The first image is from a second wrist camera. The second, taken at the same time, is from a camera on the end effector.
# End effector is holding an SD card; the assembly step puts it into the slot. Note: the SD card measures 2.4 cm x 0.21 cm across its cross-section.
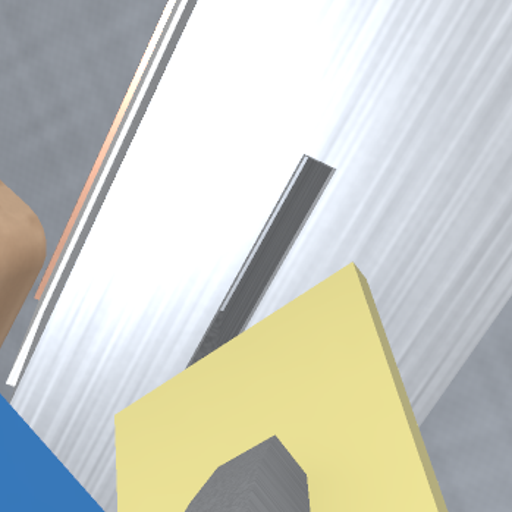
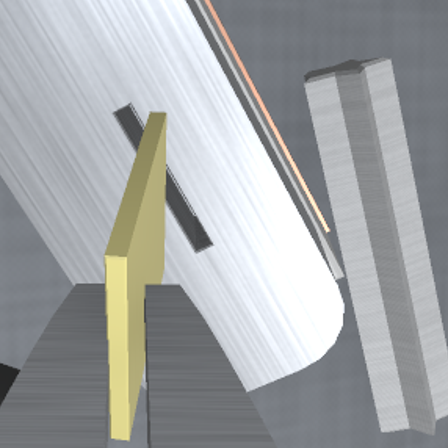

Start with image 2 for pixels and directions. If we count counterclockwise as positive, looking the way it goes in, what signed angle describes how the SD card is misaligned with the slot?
-30°

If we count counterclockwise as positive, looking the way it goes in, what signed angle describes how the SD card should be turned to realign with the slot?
30°

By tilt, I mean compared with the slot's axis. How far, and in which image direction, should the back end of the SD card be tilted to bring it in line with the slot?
6° to the right

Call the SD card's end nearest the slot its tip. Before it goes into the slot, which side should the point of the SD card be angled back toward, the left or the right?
It should be angled back toward the left.

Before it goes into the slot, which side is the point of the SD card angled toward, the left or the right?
It's angled toward the right.

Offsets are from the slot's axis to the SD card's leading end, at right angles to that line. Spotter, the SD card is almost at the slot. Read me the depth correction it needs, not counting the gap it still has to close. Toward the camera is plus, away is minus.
-1.6 mm

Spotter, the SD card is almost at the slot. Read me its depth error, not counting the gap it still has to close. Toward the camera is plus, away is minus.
+1.6 mm

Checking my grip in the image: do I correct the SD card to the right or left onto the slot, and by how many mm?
Right, 0.9 mm

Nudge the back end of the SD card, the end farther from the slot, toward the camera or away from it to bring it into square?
Toward the camera
